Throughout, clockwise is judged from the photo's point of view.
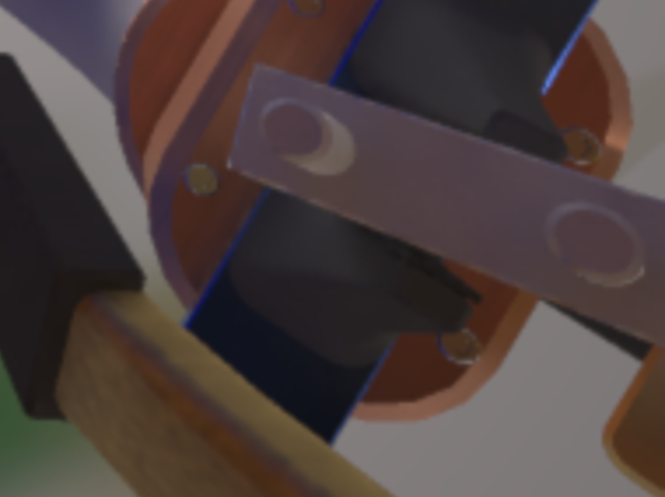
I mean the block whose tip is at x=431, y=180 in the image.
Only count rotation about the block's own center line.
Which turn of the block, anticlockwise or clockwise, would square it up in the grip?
clockwise
